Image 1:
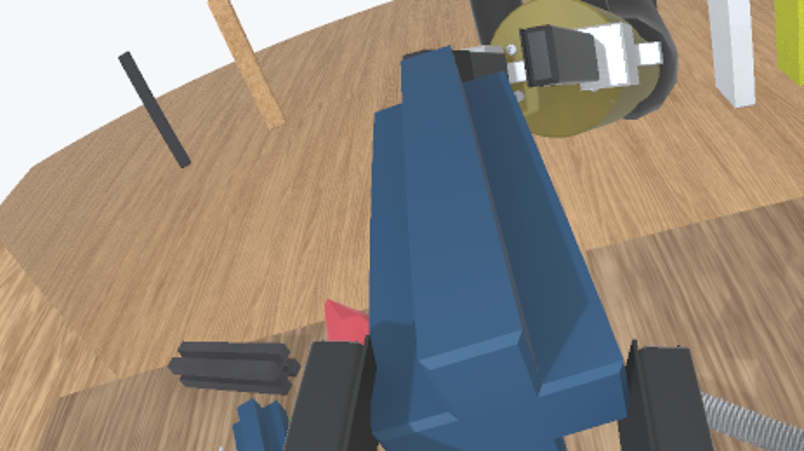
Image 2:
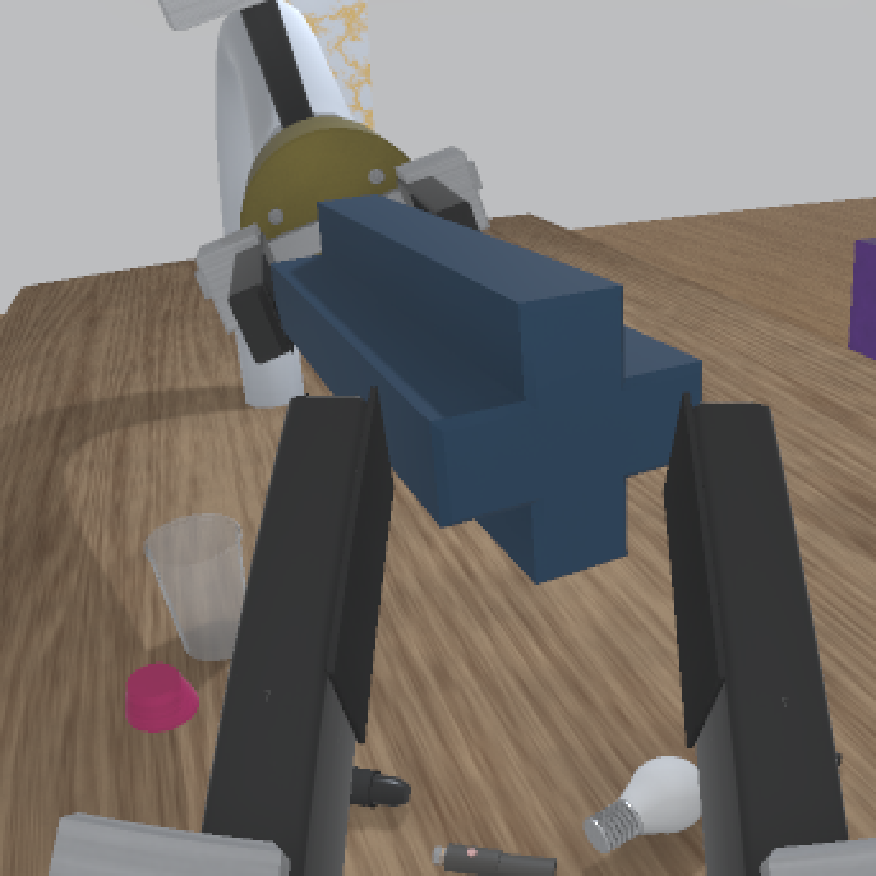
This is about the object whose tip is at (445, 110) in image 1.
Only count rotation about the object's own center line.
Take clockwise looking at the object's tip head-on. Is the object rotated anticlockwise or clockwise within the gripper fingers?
Clockwise
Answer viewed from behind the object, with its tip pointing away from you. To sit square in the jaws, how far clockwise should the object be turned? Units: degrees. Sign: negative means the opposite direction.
16
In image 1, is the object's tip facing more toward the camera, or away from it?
Away
